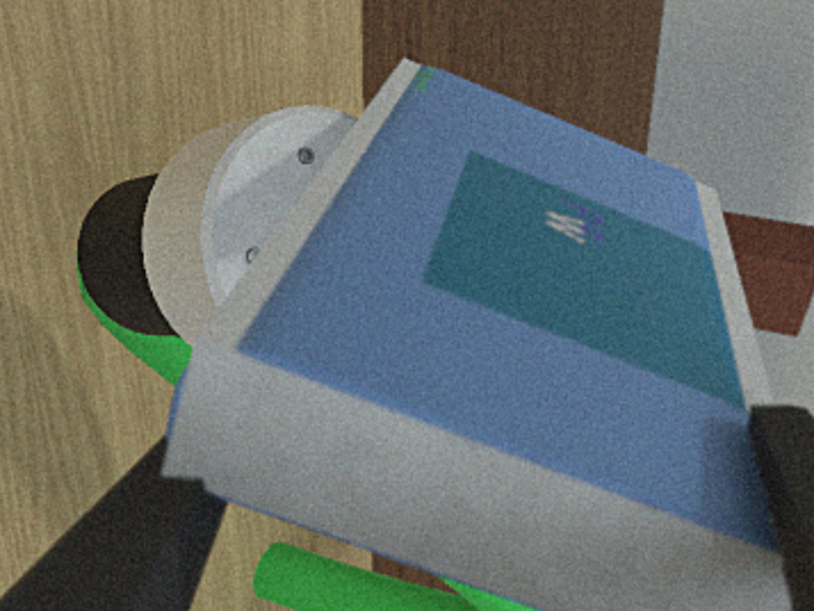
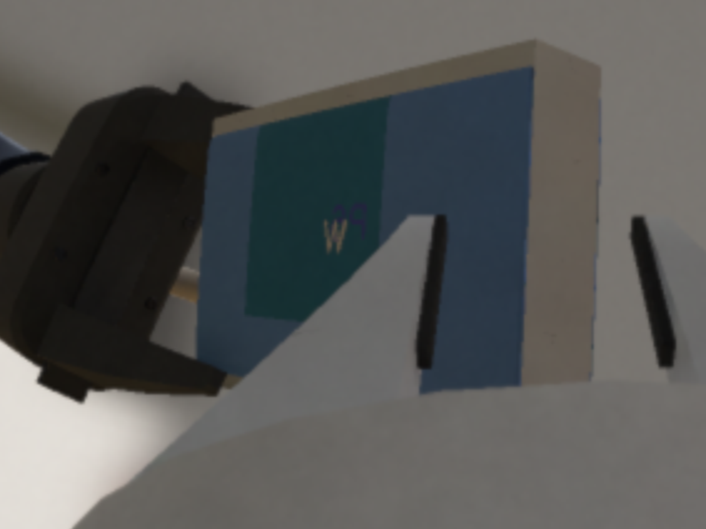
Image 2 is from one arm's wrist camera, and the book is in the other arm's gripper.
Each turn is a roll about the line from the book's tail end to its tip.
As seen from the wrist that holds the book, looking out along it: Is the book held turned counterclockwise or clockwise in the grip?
Clockwise
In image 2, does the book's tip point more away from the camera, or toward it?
Toward
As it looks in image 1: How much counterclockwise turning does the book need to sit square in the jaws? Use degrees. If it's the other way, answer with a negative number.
22
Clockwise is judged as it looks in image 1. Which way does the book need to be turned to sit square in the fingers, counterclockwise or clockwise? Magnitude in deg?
22° counterclockwise
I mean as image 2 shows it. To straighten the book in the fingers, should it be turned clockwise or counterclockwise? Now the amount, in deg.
22° clockwise
